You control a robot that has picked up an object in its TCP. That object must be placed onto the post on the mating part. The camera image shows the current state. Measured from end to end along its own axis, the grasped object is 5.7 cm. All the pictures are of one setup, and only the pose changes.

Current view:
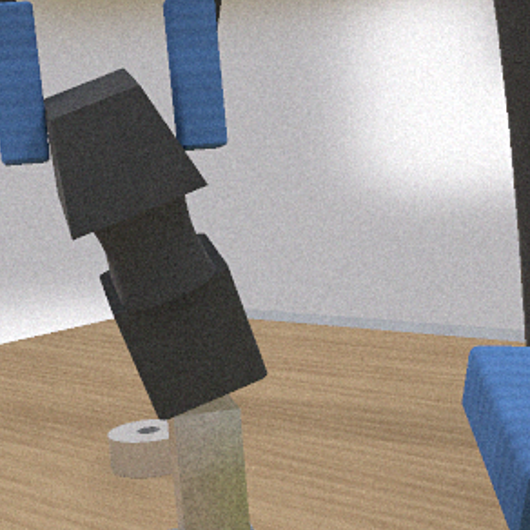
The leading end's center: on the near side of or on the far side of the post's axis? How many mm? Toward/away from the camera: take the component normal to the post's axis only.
Far side, 1.4 mm
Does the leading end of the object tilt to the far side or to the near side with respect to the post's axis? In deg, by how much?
Far side, 16°
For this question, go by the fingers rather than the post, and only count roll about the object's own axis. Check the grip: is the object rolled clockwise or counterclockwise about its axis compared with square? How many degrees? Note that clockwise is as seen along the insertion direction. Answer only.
Counterclockwise, 2°
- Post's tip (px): [201, 404]

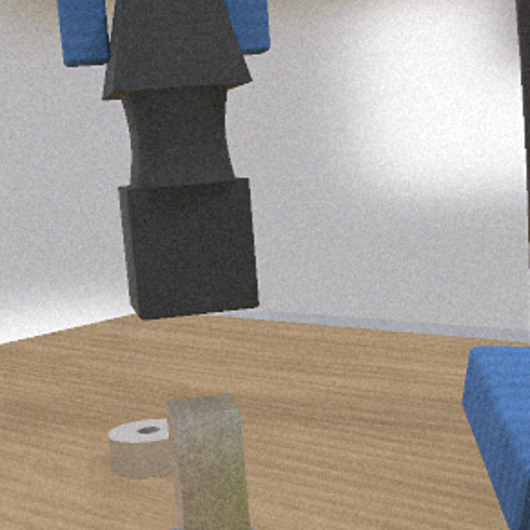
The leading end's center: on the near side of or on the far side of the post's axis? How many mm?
0.0 mm
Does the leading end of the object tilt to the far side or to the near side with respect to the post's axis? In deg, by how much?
0°
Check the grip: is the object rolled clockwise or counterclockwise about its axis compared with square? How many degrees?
0°
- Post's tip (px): [201, 404]

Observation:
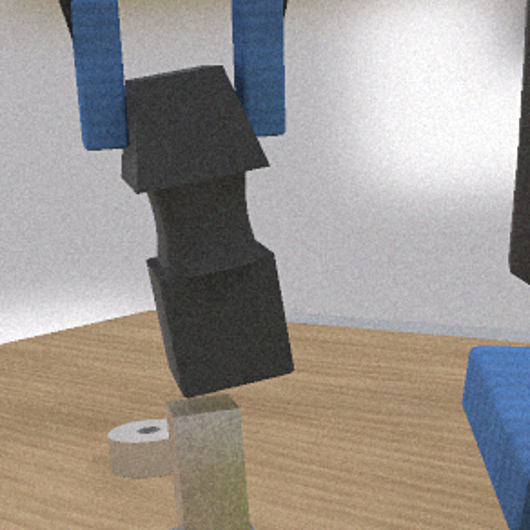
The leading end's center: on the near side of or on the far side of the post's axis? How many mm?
Far side, 5.9 mm
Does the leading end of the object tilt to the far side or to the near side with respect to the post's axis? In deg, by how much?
Far side, 6°
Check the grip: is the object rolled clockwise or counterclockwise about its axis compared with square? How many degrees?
0°
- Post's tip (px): [201, 404]

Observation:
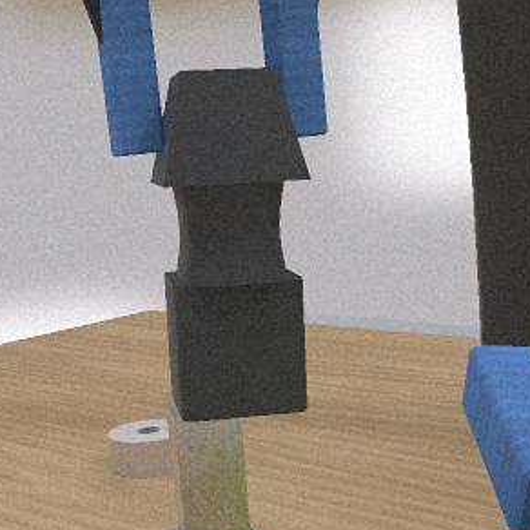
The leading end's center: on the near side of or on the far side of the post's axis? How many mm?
Near side, 11.9 mm
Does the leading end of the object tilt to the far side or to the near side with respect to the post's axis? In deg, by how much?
0°
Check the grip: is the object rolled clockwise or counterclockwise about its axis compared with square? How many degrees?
Clockwise, 8°
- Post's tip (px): [201, 404]

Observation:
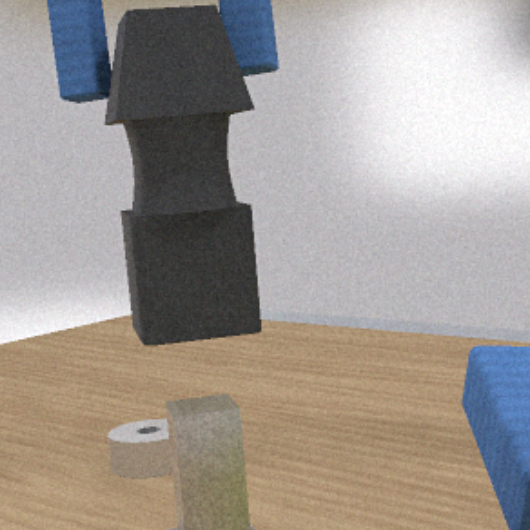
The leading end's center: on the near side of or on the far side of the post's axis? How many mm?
0.0 mm
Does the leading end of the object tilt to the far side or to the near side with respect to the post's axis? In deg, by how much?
0°
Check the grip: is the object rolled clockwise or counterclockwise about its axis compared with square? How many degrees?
Counterclockwise, 25°
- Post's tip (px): [201, 404]

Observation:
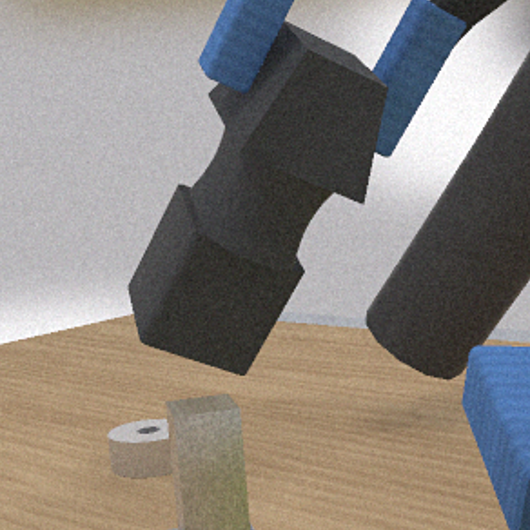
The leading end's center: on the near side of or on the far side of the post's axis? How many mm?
Near side, 0.7 mm
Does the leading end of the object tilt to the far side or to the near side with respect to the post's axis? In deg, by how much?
Far side, 18°
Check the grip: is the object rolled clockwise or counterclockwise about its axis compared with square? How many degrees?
0°
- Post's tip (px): [201, 404]
